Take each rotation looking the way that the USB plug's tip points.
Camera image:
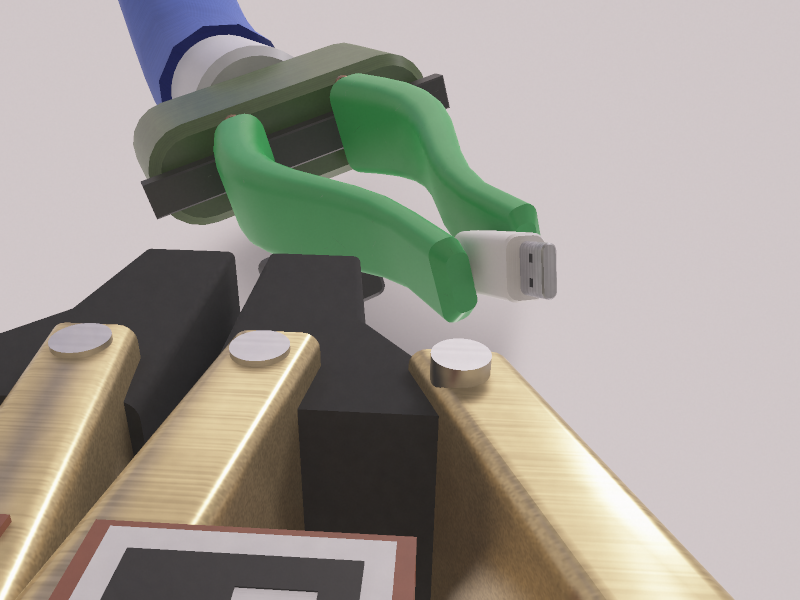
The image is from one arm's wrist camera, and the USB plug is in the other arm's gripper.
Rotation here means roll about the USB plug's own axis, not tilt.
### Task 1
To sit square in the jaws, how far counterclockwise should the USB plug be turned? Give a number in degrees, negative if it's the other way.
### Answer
-18
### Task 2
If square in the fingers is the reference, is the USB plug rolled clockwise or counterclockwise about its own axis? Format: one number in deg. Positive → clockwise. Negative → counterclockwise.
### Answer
-18
